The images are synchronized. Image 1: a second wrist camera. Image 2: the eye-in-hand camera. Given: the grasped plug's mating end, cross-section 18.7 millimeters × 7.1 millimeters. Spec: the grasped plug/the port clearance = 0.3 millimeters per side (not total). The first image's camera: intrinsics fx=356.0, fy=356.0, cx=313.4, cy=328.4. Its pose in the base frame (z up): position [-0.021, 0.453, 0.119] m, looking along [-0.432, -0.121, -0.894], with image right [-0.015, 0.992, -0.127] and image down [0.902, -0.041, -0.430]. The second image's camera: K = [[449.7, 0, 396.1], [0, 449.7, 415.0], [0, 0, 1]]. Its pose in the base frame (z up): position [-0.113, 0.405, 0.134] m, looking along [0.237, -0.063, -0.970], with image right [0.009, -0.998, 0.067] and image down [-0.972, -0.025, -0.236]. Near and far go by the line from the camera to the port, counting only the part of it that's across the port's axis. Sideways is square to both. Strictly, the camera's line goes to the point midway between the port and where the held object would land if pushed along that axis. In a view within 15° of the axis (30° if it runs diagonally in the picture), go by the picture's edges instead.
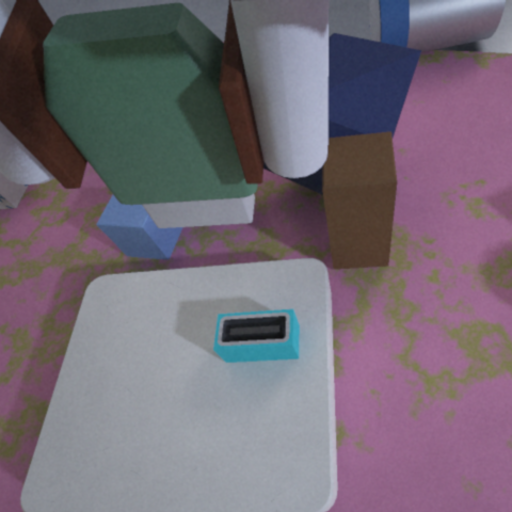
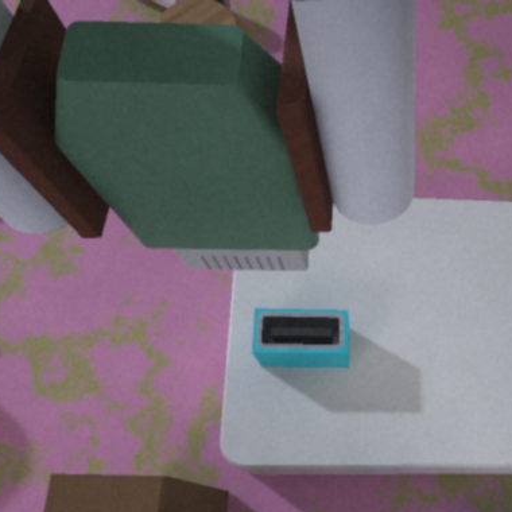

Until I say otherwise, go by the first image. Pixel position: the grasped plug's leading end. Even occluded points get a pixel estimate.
[207, 212]

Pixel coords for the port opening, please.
[253, 329]

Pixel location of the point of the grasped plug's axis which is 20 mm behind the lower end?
[158, 113]

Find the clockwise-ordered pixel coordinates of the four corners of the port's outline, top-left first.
[223, 319], [286, 315], [285, 338], [221, 342]

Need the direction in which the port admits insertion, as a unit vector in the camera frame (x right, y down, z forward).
[0.13, 0.43, 0.89]

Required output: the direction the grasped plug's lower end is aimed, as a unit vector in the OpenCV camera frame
[0.09, 0.43, 0.90]

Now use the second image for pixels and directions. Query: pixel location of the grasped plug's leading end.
[249, 251]

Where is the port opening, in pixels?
[300, 330]

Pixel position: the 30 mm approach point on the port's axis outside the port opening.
[278, 263]

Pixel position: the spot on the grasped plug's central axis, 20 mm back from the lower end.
[199, 148]

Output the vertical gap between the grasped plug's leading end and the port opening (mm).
41.7

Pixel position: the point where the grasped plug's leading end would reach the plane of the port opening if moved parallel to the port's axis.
[291, 350]

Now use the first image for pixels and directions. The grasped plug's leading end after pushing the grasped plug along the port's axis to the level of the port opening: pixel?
[261, 312]

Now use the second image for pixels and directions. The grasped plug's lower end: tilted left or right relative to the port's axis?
right

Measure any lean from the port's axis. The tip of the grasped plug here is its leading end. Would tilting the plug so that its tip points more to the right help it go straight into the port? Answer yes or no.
no

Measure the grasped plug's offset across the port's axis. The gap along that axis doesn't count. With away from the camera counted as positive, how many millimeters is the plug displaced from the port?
-4.2 mm

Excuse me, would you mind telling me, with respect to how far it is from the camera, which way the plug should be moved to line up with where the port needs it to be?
Farther from the camera

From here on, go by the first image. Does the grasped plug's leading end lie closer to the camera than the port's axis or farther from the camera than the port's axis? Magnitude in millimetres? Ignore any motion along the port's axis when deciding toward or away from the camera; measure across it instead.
3.5 mm farther

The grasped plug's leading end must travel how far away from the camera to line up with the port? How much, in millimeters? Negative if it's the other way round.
-3.5
